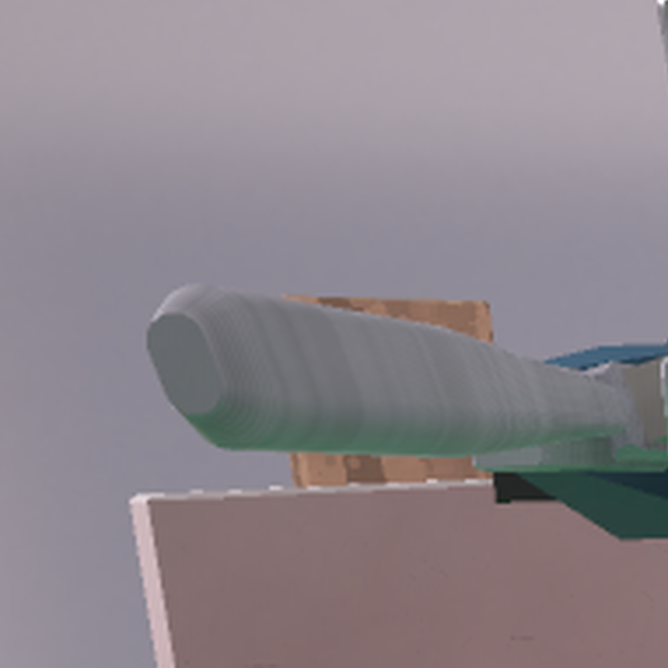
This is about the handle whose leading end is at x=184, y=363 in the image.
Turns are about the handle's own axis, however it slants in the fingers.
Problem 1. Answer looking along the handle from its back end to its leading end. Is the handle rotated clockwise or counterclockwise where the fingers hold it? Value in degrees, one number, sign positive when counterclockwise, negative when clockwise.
-15
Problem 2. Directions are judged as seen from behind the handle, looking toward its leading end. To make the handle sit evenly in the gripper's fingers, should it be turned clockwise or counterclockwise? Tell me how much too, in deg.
Counterclockwise, 15°
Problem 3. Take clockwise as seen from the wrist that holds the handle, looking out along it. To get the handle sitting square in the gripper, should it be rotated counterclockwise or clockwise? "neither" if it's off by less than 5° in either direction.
Counterclockwise
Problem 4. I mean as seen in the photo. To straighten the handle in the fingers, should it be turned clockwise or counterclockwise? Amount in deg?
Clockwise, 15°
